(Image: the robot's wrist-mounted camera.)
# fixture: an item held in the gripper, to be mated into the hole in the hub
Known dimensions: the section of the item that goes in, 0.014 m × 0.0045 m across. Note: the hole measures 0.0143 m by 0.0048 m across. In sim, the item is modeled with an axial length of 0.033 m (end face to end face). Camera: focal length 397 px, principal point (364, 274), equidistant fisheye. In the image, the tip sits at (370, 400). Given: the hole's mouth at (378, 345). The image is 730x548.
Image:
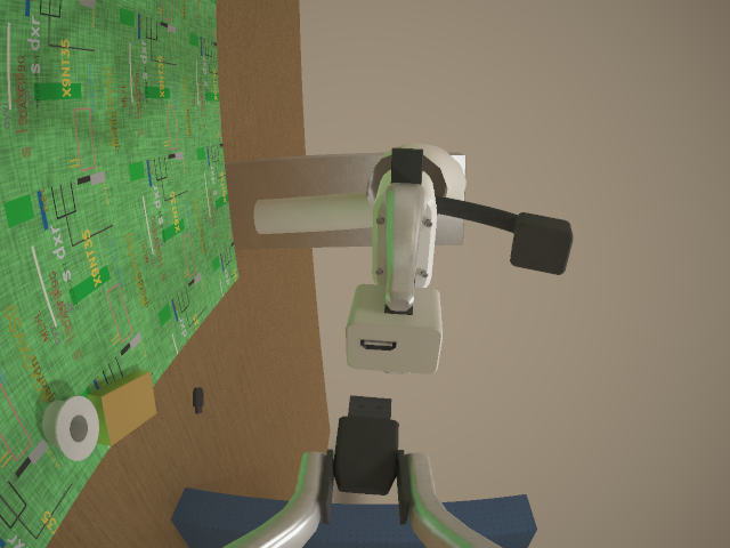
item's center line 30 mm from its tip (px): (364, 482)
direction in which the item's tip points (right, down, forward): [0.07, -0.65, 0.76]
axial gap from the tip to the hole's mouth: 30 mm
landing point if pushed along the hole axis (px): (378, 345)
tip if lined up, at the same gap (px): (370, 400)
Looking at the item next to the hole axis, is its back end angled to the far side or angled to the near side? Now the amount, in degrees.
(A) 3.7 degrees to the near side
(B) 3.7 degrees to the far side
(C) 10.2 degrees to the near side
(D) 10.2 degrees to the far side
D
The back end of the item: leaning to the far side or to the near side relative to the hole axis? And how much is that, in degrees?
far side, 10.2 degrees
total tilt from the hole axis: 10.7 degrees
